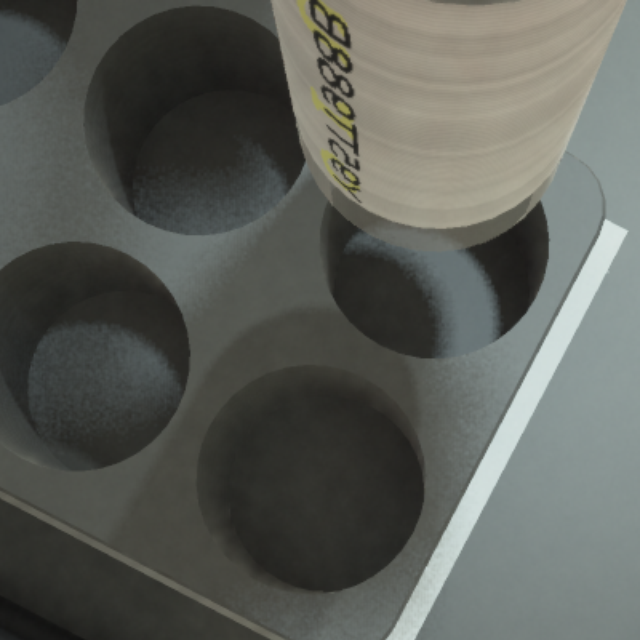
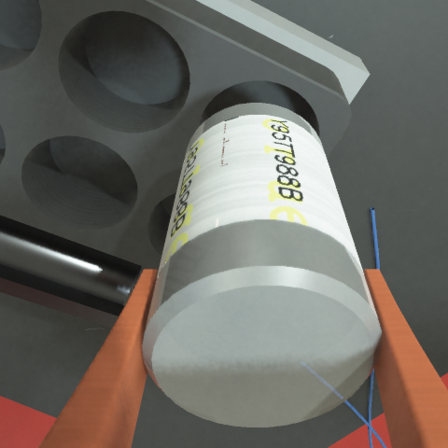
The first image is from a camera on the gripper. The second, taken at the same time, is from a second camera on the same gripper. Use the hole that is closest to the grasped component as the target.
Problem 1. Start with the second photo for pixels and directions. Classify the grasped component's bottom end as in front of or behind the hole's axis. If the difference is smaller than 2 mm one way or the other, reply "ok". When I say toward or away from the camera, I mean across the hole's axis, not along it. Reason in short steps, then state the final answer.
The second photo: leading end at (255, 162), hole at (258, 136)
The first photo: leading end at (432, 124), hole at (434, 243)
Let g be the gap along the axis, d the offset away from the second photo's camera, and s the offset to the right in the second photo
s ≈ -1.1 mm
In the second photo it looks 7.8 mm out along the axis: 0.5 g + 0.87 d + 0.01 s = 7.8
In the first photo it looks 17.2 mm out along the axis: 0.41 g - 0.91 d + 0.03 s = 17.2
Solving: g = 27.2 mm, d = -6.7 mm
=> In front
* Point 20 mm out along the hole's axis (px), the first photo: (437, 190)
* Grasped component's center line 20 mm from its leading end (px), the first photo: (441, 30)
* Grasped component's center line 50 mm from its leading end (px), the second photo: (260, 296)
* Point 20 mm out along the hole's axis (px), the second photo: (258, 167)
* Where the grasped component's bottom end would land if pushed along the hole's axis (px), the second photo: (256, 121)
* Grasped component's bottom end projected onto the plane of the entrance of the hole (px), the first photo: (429, 210)
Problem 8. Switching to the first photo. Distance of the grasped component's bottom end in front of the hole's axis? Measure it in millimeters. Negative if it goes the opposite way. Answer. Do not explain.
-6.6
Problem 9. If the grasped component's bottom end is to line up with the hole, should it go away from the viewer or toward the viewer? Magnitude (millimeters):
Toward, 6.6 mm
